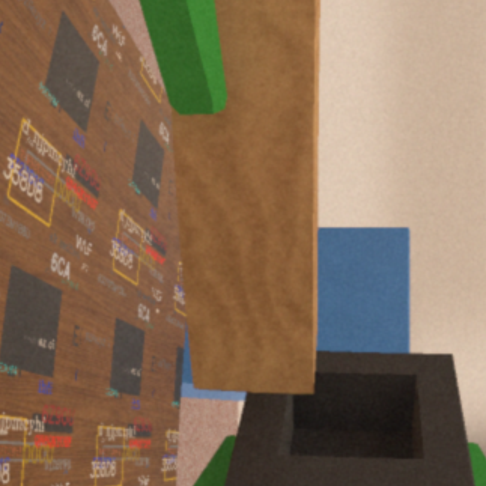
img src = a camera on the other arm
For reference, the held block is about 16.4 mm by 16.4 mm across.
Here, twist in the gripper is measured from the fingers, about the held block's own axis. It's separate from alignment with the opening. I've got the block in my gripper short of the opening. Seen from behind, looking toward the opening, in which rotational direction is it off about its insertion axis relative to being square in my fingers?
Counter-clockwise
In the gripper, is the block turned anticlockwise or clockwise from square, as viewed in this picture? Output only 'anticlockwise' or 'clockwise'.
anticlockwise
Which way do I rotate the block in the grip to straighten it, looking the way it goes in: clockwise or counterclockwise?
clockwise
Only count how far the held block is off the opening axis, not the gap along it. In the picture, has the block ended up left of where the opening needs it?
Yes
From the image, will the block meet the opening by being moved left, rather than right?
No
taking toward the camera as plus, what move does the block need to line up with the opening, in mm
+4 mm
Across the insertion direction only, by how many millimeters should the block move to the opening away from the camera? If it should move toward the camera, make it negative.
-4 mm
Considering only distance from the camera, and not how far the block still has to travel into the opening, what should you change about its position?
Move it closer to the camera
